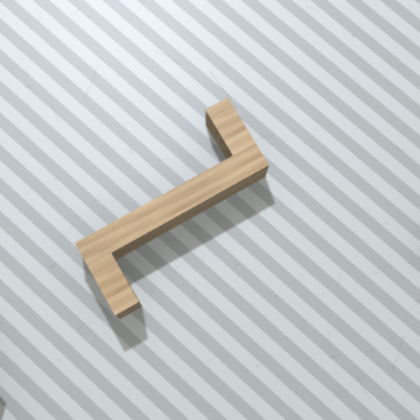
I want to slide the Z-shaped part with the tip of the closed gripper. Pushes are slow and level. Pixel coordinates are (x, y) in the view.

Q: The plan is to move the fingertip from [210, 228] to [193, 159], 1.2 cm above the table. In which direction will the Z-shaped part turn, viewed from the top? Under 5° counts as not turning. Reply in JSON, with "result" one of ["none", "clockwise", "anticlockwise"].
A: {"result": "anticlockwise"}
